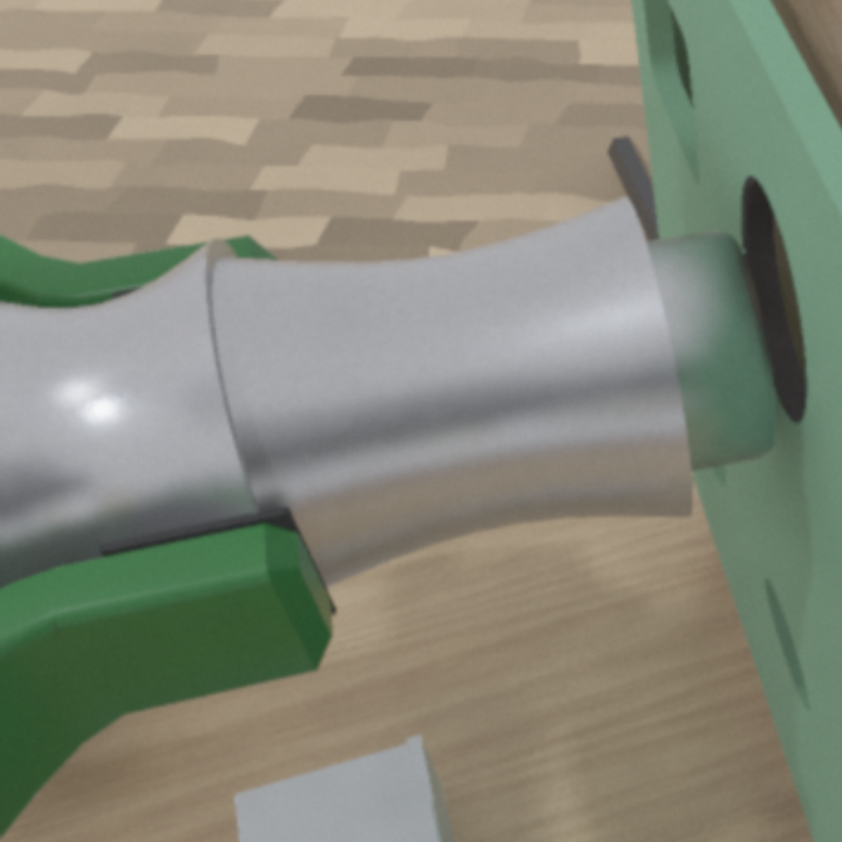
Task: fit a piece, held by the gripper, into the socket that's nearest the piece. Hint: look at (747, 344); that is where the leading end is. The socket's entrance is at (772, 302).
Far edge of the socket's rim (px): (752, 307)
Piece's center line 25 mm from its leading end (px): (499, 389)
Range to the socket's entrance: 13.4 cm
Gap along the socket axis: 0.27 cm

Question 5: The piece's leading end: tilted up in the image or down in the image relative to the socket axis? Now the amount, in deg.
1° down

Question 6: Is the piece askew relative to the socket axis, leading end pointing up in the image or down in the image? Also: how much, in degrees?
1° down

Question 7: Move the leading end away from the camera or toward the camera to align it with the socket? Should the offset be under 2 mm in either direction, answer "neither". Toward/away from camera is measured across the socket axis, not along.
Toward

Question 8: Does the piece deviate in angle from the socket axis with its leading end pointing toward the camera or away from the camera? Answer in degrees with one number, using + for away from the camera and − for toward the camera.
0
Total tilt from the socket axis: 1°
